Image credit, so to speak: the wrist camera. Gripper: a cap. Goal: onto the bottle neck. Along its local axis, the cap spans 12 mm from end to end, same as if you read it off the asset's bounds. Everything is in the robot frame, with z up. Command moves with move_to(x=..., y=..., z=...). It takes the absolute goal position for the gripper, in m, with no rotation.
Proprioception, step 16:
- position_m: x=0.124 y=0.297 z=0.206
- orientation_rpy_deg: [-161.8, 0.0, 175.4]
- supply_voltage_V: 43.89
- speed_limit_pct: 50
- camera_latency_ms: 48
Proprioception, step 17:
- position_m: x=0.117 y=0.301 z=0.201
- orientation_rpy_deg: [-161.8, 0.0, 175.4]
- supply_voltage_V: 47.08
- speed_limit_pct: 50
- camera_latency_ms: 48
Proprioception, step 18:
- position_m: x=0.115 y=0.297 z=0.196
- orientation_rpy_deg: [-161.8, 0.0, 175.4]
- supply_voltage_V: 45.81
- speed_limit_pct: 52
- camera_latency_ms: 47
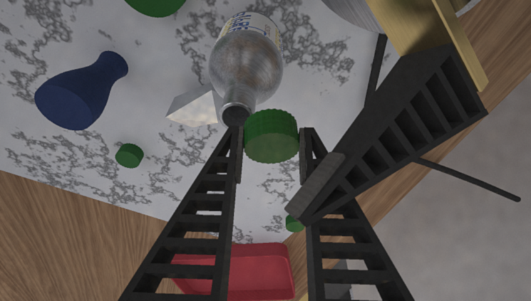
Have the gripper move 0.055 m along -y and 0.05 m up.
move_to(x=0.115, y=0.242, z=0.246)
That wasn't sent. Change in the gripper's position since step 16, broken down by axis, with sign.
x=-0.009 y=0.000 z=-0.010
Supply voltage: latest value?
45.81 V
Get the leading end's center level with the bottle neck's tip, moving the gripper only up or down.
move_to(x=0.115, y=0.297, z=0.188)
